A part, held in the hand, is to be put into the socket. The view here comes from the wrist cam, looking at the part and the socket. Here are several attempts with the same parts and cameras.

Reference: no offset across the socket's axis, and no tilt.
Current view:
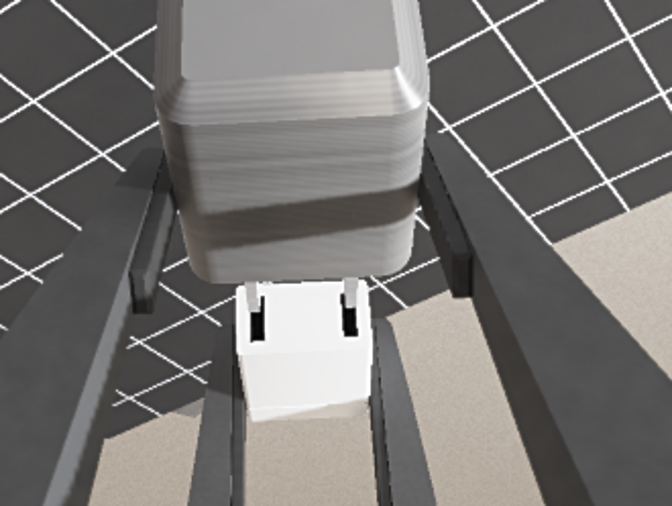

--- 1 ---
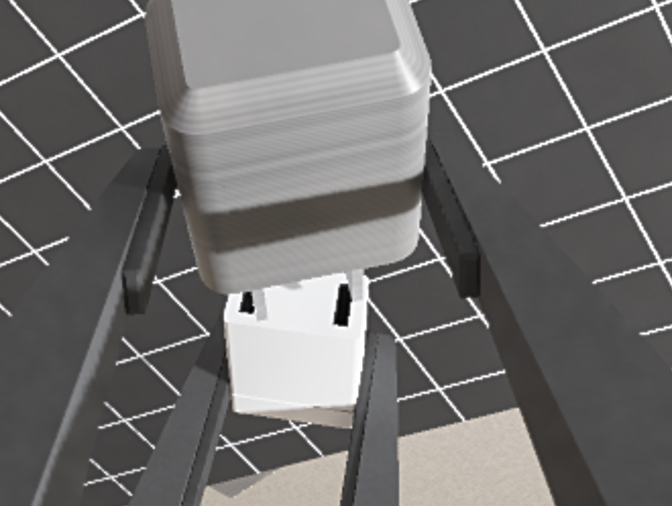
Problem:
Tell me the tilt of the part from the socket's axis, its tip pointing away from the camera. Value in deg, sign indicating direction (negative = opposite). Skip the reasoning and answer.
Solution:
+7
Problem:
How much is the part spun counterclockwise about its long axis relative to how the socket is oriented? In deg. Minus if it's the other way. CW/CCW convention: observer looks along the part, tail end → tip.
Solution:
+20
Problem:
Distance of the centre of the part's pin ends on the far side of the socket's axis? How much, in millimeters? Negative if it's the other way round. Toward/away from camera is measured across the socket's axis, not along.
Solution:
-1.4

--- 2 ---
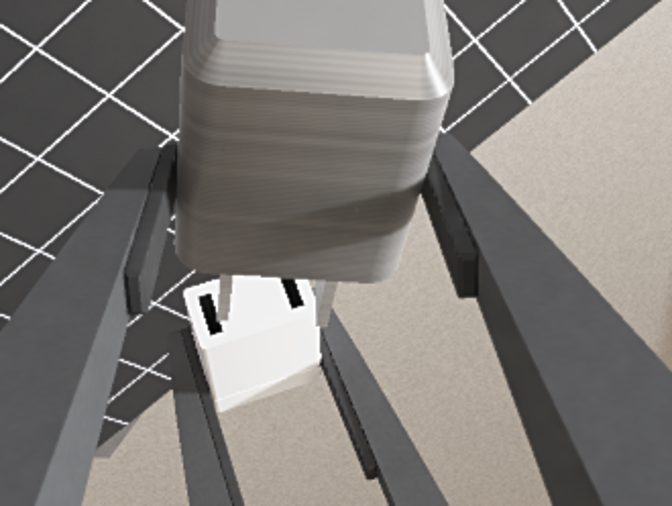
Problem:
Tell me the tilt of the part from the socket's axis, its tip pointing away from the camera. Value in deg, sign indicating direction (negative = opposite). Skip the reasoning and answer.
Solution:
-4
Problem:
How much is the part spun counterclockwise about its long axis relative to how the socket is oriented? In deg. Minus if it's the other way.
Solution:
-19
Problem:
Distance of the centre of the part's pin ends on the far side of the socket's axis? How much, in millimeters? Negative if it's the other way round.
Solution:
-10.7

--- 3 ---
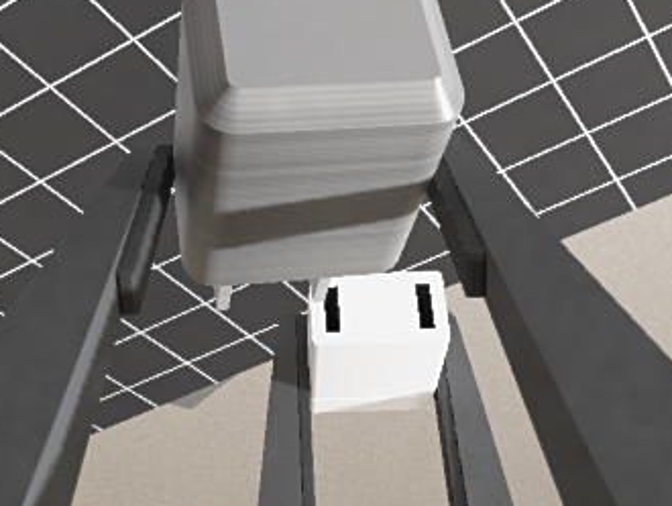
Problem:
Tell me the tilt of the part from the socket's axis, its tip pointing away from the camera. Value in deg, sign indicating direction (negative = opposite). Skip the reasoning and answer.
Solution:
+1
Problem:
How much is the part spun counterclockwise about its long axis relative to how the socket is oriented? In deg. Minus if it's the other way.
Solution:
+6

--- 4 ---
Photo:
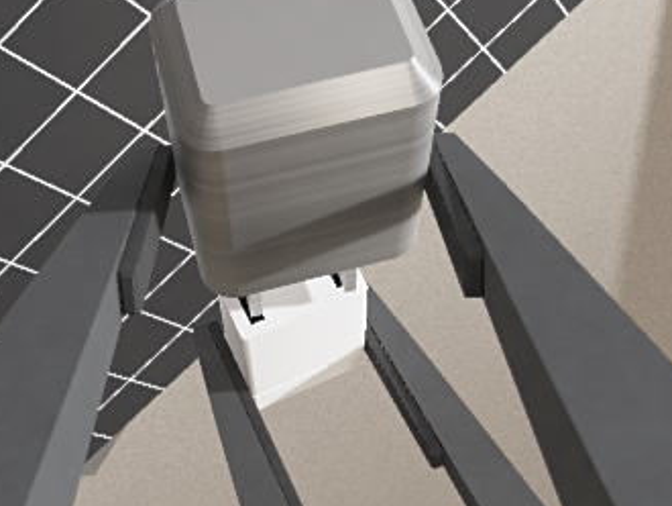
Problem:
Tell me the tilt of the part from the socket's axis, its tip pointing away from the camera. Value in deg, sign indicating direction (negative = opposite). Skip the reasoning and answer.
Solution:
+2
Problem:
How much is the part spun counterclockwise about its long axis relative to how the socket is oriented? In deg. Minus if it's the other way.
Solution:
-9
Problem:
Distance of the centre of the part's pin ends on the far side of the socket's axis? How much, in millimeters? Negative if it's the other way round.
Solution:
-1.5
